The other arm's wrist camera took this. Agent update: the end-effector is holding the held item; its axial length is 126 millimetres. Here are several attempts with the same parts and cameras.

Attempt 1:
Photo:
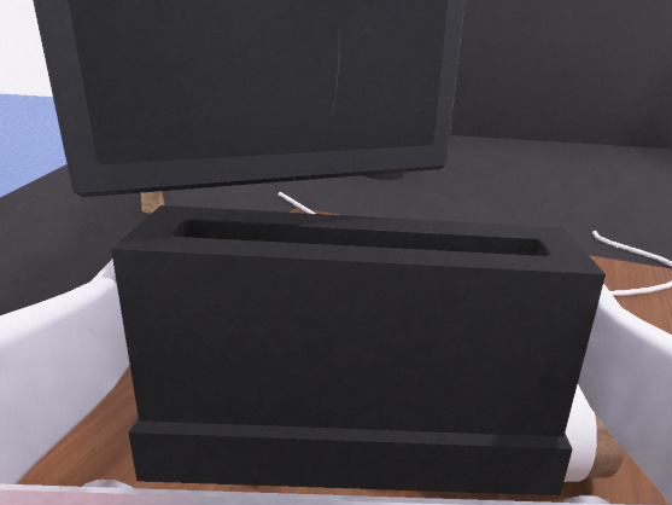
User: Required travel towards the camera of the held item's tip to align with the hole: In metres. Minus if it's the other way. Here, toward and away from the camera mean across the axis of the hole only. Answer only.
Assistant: 0.0048
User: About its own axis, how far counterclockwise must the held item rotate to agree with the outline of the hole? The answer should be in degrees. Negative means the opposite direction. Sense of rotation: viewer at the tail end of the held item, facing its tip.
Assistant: -25.0
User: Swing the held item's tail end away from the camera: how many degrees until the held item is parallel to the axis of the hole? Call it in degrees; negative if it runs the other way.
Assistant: 1.9

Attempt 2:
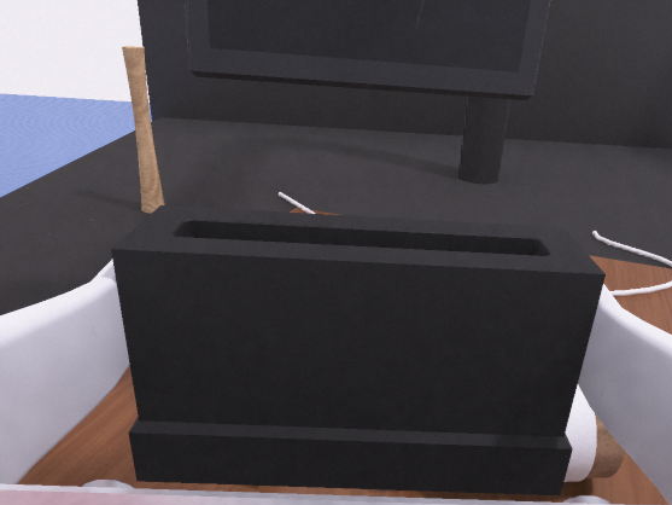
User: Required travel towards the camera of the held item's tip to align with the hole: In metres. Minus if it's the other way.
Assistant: 0.0198
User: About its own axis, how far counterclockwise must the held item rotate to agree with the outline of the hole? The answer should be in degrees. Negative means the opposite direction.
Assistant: -5.2
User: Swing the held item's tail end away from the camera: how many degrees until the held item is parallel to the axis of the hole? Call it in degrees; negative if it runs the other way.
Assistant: -0.2

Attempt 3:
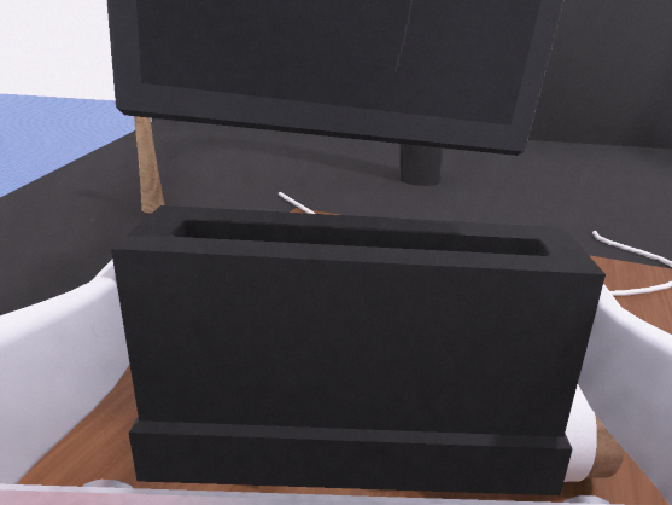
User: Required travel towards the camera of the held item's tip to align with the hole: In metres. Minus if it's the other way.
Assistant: -0.0002
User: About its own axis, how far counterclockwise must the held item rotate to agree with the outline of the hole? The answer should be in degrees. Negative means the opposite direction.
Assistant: -8.1
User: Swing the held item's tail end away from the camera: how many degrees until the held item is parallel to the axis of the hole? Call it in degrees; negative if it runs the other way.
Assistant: 2.7

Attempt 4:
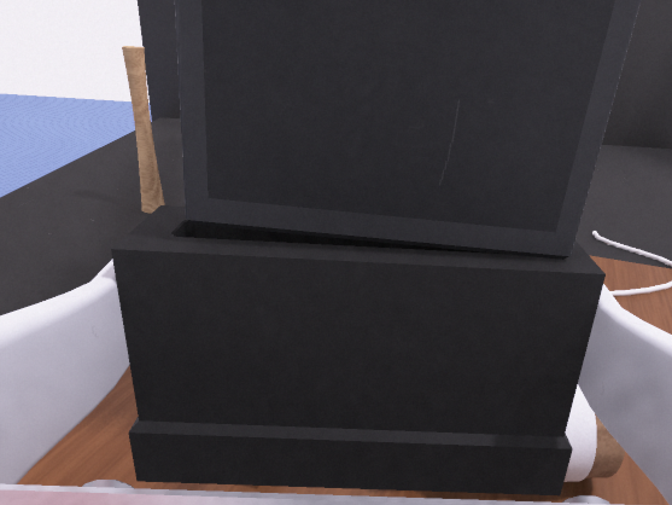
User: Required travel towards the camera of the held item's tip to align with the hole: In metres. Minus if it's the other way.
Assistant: -0.0032
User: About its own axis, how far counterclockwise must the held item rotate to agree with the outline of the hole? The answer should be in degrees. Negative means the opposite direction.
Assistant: 0.0
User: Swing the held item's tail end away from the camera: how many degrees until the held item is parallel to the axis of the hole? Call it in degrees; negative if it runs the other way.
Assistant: 0.3

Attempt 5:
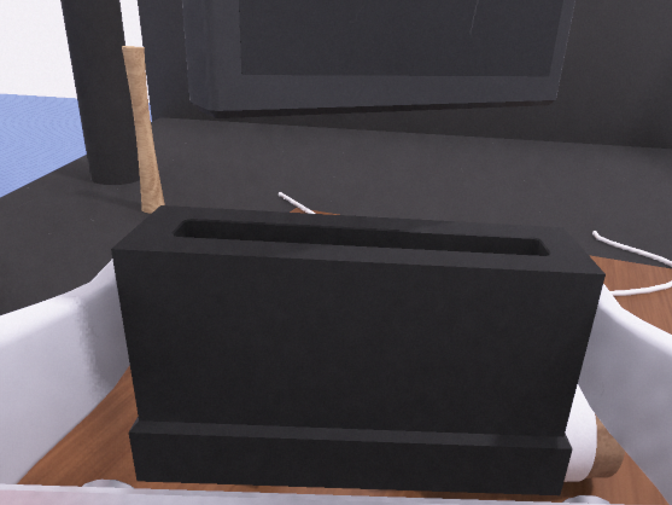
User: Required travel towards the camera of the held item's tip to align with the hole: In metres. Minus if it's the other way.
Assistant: -0.0035
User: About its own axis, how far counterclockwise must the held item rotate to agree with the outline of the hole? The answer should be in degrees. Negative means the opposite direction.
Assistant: -35.4
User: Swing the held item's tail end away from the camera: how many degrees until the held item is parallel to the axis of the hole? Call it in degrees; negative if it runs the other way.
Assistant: 0.2

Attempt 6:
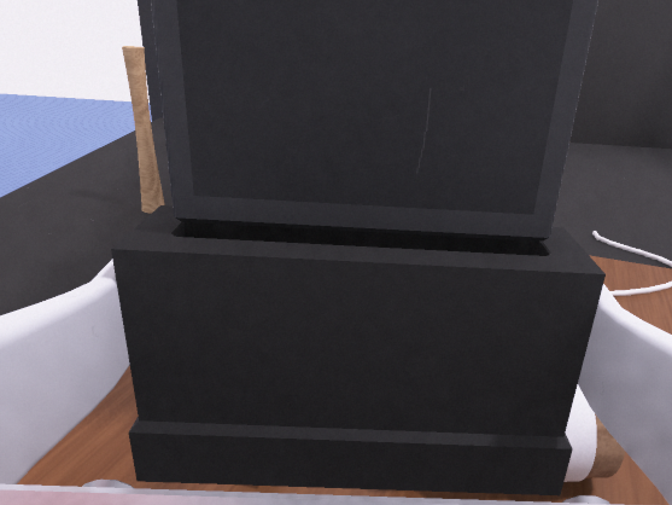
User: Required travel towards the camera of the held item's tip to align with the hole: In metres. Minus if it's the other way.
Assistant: 0.0000
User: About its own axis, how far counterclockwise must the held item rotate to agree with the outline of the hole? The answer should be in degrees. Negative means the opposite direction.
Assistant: 0.0
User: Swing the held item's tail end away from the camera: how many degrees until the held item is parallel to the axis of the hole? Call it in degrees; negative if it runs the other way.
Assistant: 0.0

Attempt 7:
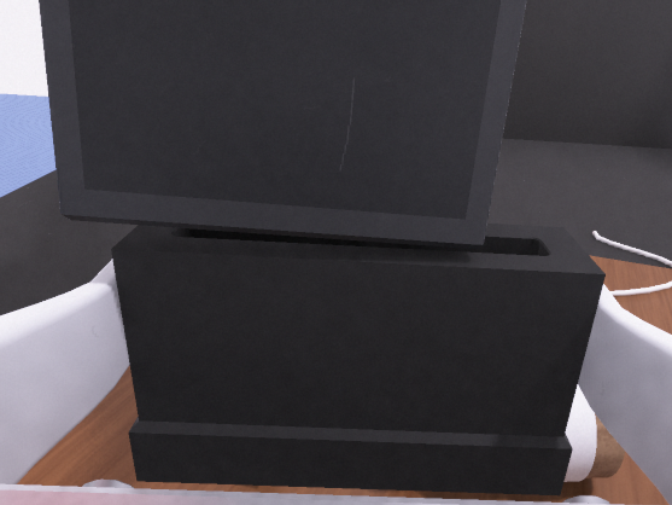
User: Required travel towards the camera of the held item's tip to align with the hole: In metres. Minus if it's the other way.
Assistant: -0.0076
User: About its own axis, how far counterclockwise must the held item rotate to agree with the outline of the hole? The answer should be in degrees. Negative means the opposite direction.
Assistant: -5.1
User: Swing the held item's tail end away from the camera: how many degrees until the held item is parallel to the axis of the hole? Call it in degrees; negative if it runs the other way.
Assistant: -4.6

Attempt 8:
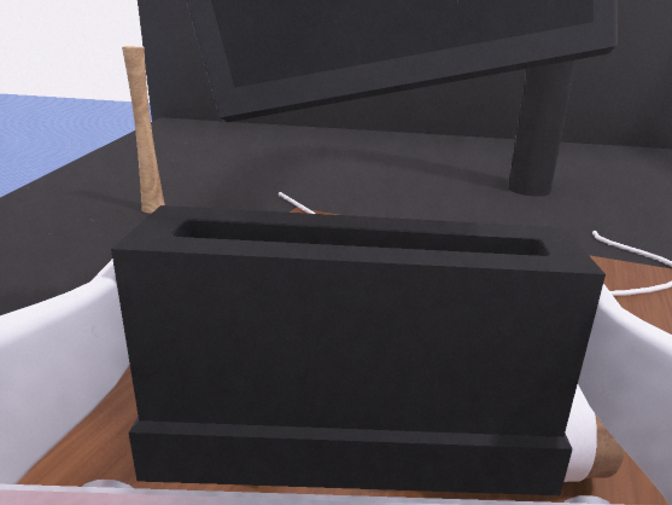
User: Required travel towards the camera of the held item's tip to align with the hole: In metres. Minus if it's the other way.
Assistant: 0.0045
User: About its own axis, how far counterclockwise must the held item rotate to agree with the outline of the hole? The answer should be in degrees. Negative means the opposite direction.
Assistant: -0.3
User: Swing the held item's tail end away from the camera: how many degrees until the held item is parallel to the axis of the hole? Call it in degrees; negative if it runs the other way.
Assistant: -0.1
